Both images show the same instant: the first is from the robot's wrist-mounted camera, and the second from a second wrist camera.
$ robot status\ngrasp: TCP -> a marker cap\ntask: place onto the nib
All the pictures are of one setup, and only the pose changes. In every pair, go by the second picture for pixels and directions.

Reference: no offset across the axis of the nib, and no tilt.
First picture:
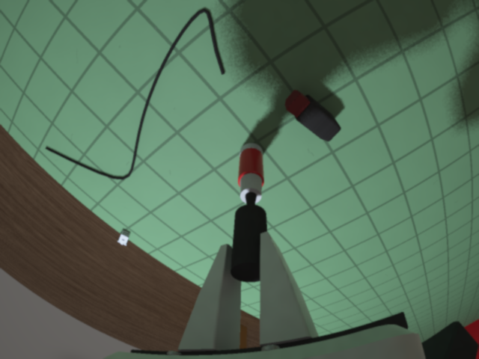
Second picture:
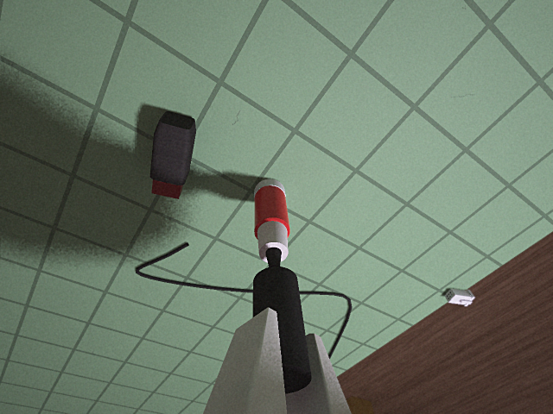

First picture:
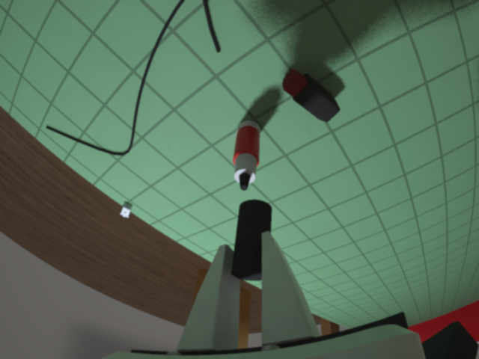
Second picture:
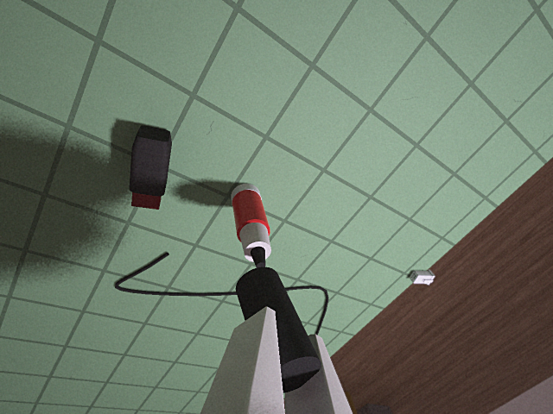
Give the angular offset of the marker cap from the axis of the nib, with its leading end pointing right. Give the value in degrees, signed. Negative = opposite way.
-8
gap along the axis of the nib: 14.9 mm

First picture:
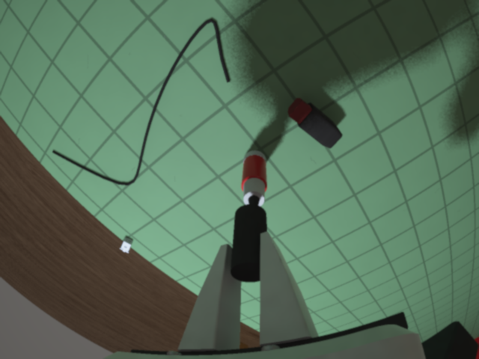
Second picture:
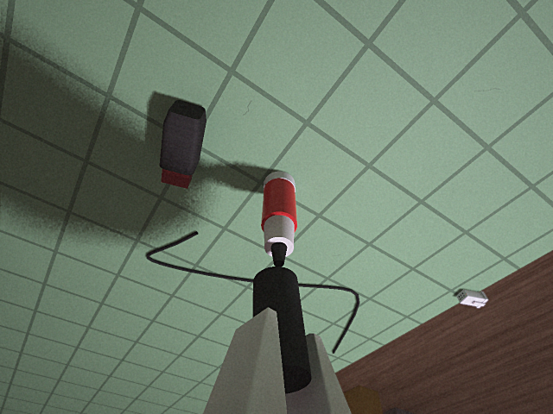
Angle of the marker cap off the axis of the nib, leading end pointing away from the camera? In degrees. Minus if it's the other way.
+2
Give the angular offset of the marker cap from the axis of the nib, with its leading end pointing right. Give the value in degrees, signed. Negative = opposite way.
-4
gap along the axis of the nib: 7.1 mm
